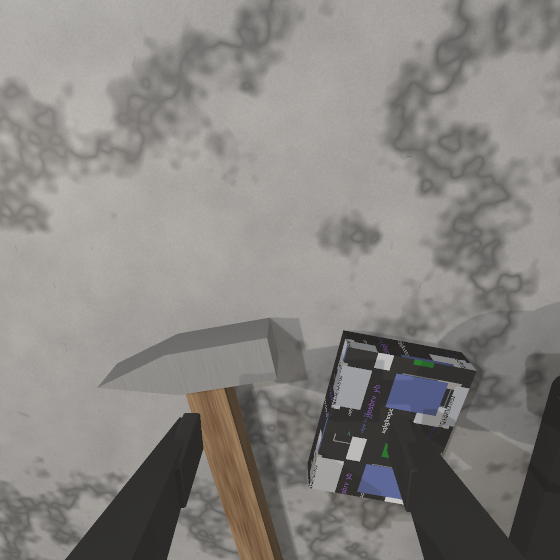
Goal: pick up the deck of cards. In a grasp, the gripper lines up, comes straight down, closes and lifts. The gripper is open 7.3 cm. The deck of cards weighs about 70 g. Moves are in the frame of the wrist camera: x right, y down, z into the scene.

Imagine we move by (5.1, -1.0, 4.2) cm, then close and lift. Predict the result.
It's held firmly, and lifts cleanly.

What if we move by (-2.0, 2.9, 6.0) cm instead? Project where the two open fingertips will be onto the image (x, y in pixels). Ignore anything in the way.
(187, 441) and (320, 443)

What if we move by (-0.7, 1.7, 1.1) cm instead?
(191, 460) and (364, 462)

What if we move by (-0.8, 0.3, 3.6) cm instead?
(201, 408) and (351, 409)

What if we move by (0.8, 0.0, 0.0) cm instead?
(222, 431) and (408, 433)

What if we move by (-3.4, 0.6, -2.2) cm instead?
(88, 475) and (304, 479)

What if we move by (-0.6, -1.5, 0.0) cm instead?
(185, 392) and (371, 393)

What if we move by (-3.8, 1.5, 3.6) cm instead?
(140, 433) and (289, 435)
